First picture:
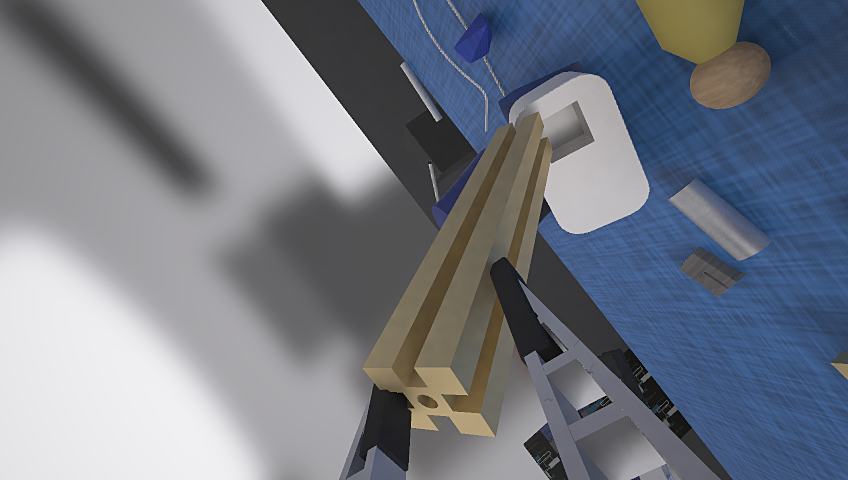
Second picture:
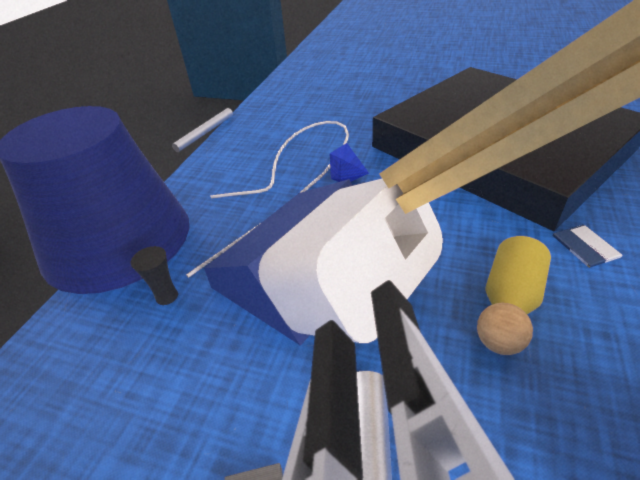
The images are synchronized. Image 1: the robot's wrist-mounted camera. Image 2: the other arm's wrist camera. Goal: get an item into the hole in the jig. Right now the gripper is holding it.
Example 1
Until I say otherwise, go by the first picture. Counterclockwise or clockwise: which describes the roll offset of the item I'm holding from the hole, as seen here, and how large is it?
Clockwise, 6°.
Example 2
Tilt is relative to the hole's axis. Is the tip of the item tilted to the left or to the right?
The tip is tilted to the right.
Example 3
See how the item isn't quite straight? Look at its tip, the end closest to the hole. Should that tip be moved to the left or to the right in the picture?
Left
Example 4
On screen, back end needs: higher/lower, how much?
Higher, 10°
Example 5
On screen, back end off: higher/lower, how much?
Lower, 10°
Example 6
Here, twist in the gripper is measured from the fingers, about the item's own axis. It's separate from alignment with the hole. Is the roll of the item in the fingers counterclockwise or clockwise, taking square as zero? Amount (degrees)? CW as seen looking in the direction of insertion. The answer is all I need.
Clockwise, 13 degrees
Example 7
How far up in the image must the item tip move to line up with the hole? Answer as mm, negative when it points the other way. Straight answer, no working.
2.8
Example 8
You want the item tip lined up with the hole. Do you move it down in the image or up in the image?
Up
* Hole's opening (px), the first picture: [563, 133]
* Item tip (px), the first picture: [524, 139]
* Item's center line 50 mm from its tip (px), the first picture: [507, 187]
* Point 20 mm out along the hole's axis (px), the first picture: [572, 141]
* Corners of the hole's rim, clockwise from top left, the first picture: [532, 125], [577, 100], [594, 141], [551, 163]
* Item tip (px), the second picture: [406, 183]
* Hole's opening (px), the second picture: [407, 226]
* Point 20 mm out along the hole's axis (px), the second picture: [446, 221]
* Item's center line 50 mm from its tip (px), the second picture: [503, 126]
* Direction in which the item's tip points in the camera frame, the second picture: [-0.46, 0.26, 0.85]
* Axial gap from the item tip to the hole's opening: 3.3 mm
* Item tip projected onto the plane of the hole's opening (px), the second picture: [400, 185]
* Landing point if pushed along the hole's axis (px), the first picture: [524, 138]
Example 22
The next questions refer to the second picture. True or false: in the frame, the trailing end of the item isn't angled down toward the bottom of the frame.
True
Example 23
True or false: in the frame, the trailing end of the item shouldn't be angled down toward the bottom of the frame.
False
